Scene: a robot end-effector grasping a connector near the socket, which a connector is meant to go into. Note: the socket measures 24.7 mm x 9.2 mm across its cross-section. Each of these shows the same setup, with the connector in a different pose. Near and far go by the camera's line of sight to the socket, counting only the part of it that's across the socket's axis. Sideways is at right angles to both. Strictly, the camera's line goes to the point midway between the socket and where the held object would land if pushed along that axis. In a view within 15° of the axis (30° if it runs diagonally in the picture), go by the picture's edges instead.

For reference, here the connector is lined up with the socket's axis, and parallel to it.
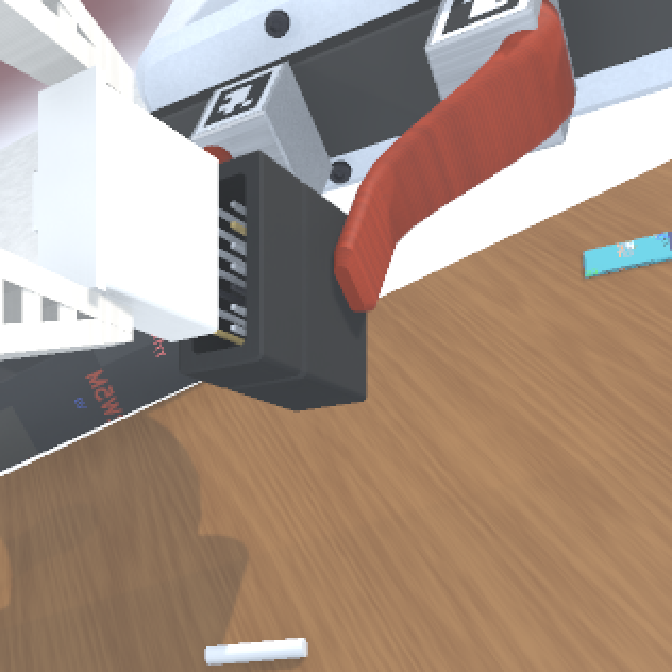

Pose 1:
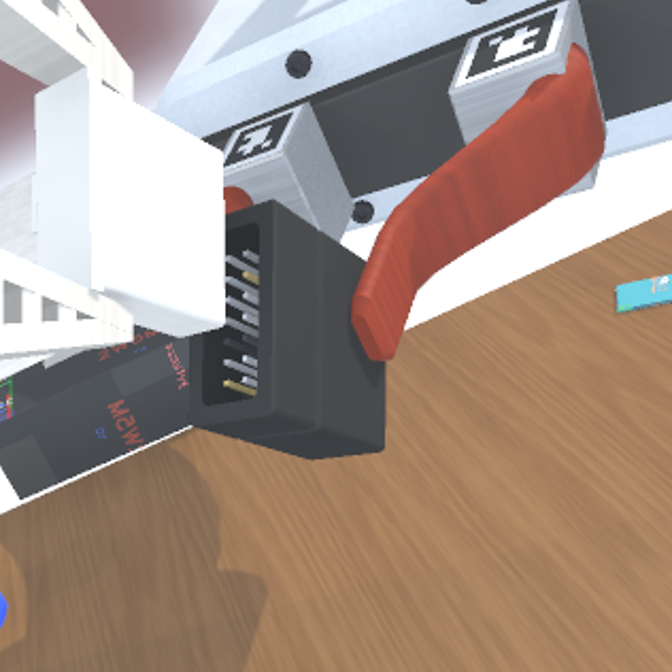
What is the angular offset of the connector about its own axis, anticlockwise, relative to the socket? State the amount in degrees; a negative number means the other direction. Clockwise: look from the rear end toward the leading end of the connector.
0

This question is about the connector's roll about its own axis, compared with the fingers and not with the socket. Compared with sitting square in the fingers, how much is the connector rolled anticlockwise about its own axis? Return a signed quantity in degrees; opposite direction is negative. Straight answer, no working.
0

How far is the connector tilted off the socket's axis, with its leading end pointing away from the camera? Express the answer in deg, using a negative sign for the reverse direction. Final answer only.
0

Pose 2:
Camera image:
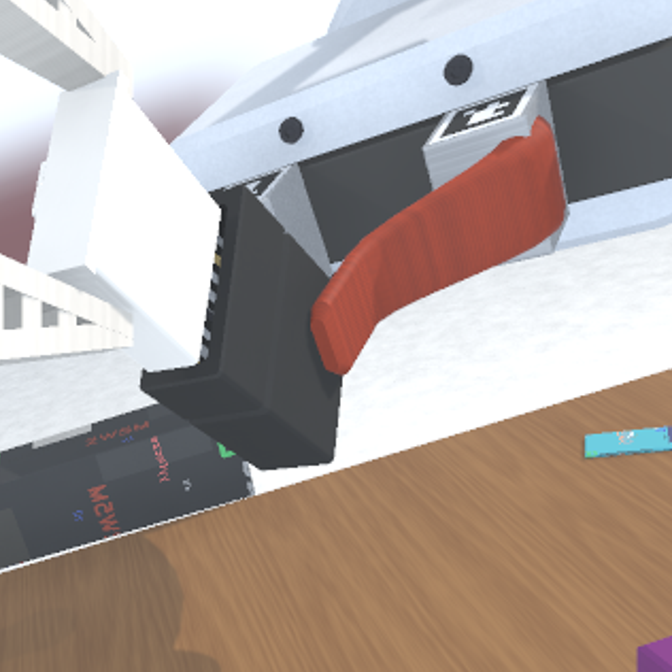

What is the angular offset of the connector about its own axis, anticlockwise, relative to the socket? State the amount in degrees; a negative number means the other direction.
0

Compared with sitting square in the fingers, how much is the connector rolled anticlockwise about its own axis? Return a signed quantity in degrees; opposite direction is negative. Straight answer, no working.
-1

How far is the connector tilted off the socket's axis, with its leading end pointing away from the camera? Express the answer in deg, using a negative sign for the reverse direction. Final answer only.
2

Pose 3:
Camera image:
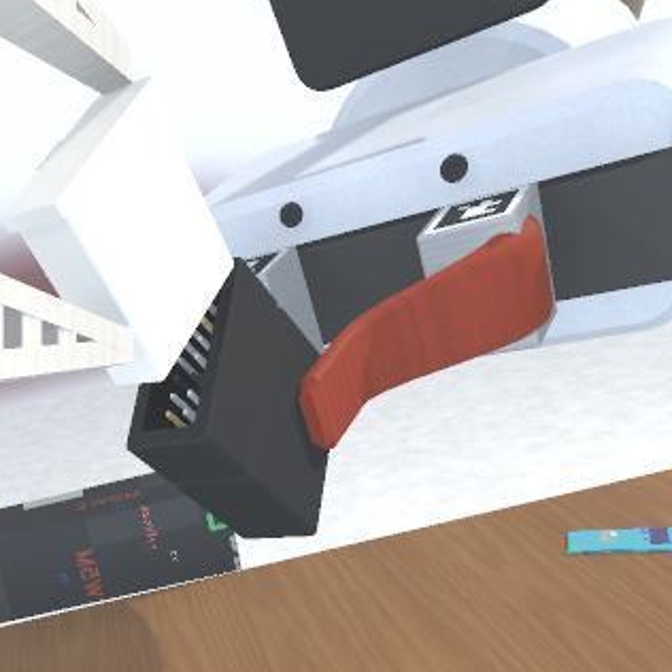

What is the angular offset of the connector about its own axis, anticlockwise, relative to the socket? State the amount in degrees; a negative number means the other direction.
-5

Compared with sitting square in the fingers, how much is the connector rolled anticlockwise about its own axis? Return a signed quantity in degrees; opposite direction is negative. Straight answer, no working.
-6

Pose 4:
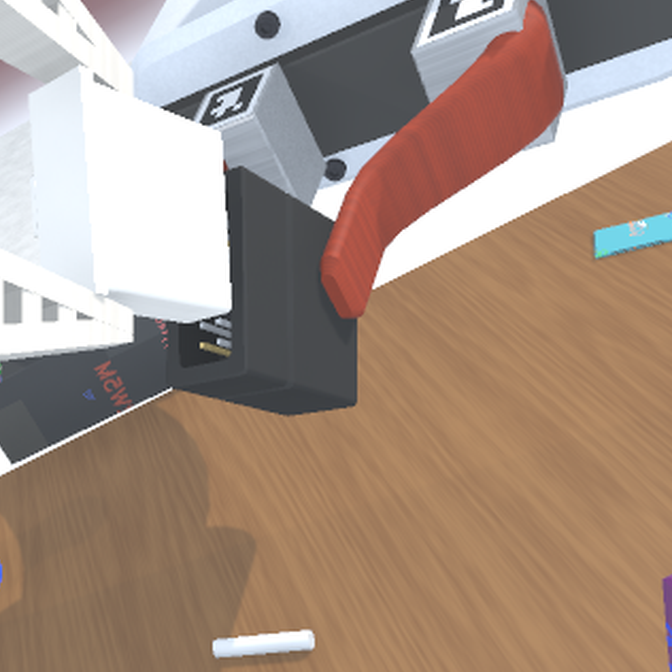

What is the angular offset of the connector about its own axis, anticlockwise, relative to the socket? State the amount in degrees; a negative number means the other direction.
0

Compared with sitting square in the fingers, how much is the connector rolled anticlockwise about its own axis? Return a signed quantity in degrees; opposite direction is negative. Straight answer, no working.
0

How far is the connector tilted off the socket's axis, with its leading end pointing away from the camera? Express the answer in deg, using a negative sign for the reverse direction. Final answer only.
-1

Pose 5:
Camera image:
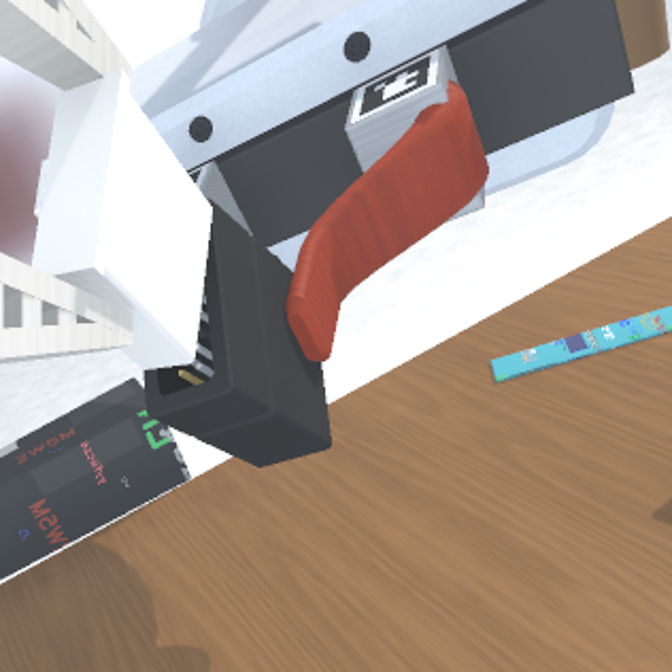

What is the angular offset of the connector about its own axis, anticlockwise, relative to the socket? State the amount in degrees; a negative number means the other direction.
-10

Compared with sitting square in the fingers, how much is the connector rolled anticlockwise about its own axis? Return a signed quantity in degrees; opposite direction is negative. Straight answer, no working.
-1

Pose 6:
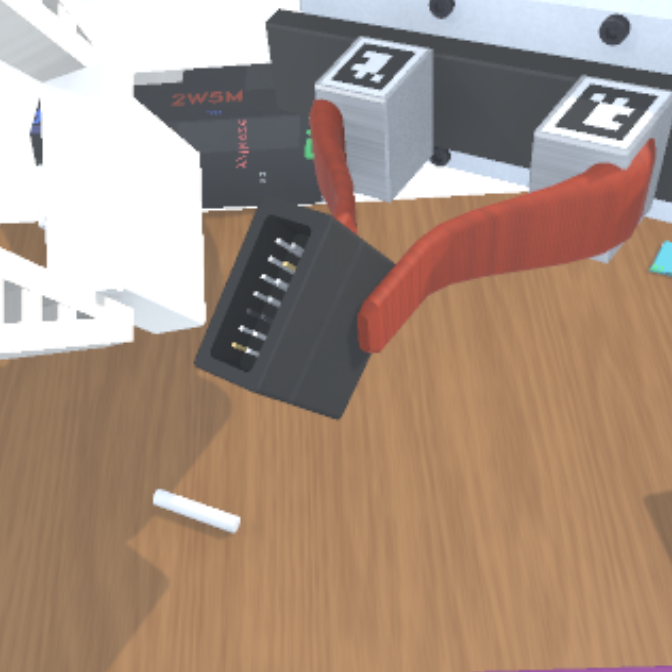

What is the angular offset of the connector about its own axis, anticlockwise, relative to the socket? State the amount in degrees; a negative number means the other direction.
28

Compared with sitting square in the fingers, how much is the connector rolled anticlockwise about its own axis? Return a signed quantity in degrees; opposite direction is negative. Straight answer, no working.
0

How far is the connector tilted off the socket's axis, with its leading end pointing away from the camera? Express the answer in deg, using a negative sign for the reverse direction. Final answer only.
7
